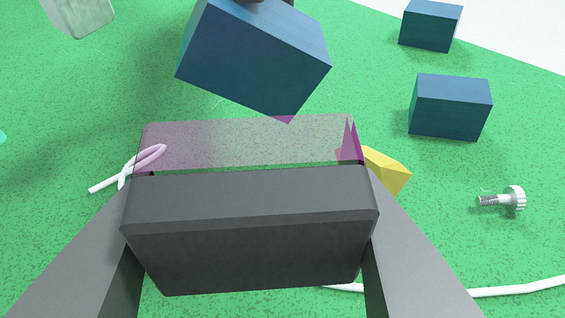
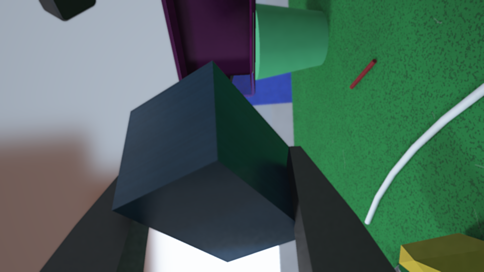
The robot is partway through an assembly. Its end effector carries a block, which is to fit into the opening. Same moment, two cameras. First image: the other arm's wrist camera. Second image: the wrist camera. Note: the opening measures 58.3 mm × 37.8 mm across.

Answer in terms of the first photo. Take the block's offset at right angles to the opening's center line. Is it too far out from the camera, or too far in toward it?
Too far out from the camera, 2.4 mm.
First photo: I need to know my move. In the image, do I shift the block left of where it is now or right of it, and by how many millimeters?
Left of it, 1.1 mm
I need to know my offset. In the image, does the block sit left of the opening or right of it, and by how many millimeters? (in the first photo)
Right of it, 1.1 mm
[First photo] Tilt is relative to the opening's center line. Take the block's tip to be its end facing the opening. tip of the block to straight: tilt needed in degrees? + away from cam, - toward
+3°
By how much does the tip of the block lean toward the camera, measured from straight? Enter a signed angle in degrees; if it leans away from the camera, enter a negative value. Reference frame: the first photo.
3°
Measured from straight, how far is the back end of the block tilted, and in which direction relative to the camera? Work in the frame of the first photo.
3°, away from the camera
